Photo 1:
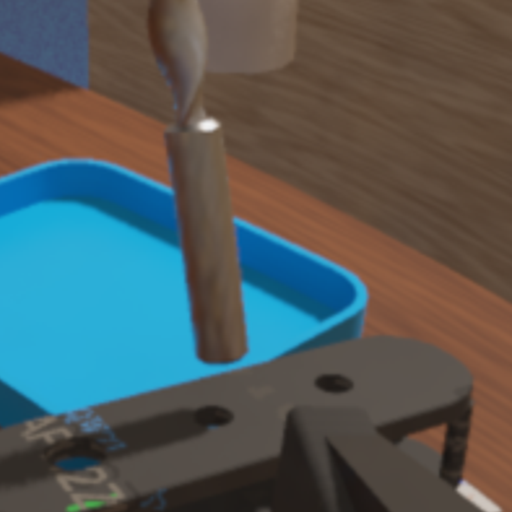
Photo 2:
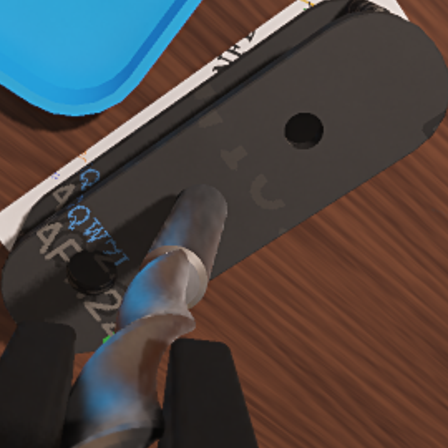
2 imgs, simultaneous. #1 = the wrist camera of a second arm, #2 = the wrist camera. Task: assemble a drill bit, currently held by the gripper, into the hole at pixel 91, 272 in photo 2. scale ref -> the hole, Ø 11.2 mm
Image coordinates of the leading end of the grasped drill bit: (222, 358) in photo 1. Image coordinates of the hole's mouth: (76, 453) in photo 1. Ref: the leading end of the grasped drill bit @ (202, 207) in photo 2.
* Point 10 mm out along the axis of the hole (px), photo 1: (73, 402)
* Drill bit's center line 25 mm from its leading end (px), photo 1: (205, 222)
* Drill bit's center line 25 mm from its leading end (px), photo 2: (186, 244)
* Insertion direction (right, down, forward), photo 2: [0.06, -0.29, 0.95]
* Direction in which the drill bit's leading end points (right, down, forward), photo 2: [0.20, -0.16, 0.97]
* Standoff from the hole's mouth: 10.2 mm
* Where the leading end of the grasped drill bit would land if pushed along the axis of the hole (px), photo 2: (200, 189)
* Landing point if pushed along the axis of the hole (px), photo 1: (221, 407)
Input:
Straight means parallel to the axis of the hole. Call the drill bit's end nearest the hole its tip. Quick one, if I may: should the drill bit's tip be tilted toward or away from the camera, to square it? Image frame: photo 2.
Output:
Toward
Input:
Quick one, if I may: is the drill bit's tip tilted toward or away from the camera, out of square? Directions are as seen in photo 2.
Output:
Away
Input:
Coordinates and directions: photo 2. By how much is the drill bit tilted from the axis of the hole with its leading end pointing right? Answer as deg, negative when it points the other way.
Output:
9
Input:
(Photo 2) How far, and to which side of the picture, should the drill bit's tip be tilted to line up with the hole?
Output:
9° to the left
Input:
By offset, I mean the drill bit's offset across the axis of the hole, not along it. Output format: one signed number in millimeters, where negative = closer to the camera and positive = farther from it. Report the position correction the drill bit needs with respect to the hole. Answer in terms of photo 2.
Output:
21.2
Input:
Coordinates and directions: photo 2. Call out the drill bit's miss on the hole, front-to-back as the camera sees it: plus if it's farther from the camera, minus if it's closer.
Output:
-21.2 mm
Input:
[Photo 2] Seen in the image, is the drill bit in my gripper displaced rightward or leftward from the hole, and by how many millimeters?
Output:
Rightward, 21.6 mm
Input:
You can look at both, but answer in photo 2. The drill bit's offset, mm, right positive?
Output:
21.6 mm
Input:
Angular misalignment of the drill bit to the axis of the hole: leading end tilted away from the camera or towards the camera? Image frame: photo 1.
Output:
Towards
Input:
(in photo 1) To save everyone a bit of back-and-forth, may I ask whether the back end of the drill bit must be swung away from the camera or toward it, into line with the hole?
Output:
Toward
